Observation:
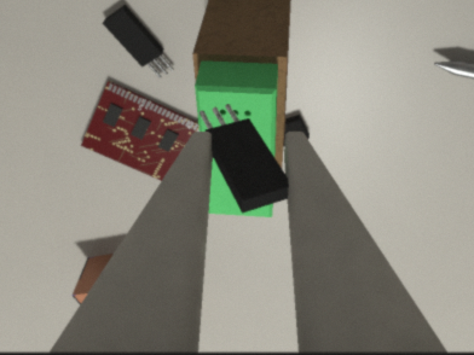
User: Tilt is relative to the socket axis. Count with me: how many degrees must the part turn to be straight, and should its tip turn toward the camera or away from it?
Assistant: 5 degrees, toward the camera.

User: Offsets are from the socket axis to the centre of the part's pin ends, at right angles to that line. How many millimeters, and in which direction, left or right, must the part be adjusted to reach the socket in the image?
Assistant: 5.5 mm, right

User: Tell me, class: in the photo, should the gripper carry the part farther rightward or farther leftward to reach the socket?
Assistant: It should carry it farther rightward.

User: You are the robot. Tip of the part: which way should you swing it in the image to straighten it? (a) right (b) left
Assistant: a

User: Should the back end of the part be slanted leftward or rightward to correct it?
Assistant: It should be slanted leftward.

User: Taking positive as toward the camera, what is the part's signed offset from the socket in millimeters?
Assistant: +7.8 mm

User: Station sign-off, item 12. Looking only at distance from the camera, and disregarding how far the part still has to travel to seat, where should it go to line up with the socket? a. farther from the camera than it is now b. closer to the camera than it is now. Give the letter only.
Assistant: a

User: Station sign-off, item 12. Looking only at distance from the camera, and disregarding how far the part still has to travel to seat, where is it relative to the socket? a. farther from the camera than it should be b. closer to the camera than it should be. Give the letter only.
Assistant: b
